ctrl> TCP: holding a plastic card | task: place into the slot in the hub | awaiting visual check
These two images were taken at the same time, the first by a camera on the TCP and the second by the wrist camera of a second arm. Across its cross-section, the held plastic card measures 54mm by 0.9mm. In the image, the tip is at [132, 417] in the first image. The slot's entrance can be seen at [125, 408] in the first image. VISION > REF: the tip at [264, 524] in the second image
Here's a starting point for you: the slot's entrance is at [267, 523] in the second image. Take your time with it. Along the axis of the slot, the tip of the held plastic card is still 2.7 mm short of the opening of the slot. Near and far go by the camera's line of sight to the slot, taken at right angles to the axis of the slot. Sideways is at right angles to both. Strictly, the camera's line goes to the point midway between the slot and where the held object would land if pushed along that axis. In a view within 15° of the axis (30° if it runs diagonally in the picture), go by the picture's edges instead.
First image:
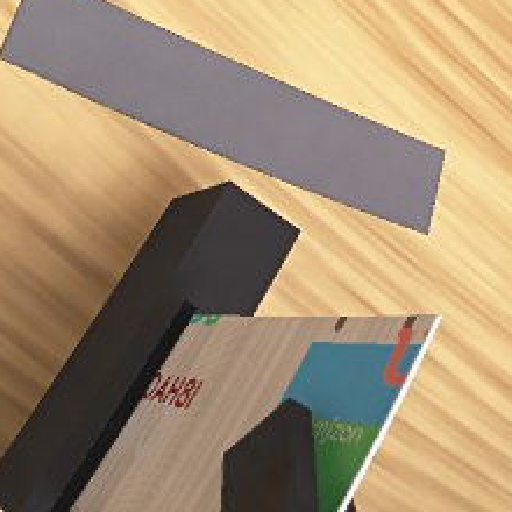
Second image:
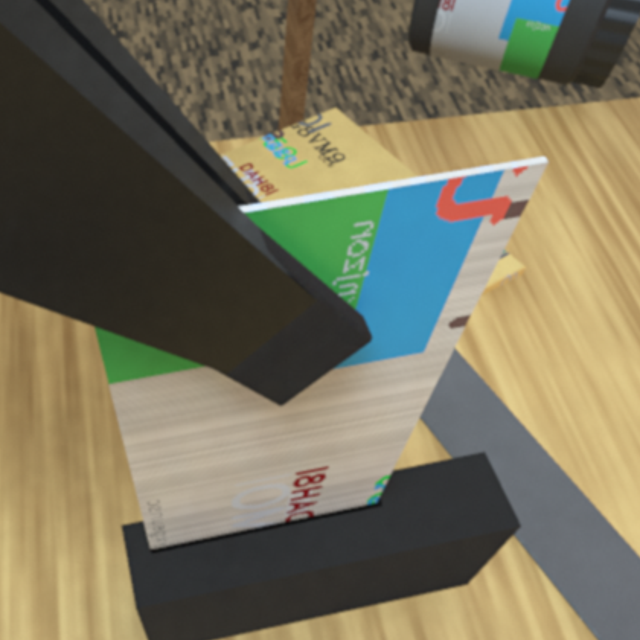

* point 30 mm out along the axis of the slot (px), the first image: [176, 421]
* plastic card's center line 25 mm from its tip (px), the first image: [179, 432]
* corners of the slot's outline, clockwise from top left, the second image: [149, 540], [378, 494], [383, 505], [151, 553]
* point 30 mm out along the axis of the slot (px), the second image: [276, 452]
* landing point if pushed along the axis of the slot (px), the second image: [264, 529]
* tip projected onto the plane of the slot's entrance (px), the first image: [128, 416]
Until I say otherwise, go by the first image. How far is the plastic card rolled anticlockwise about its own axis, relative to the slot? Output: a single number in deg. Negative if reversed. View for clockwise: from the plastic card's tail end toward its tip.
0
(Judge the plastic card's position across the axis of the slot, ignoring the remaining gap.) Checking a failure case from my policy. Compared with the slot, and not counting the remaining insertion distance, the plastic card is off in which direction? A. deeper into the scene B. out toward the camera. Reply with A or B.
A
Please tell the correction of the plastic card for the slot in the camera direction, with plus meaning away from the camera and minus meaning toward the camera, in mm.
-1 mm
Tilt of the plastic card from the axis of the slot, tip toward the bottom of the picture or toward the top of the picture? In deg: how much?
up, 1°
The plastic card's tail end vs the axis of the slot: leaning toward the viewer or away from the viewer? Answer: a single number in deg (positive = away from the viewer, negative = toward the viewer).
+2
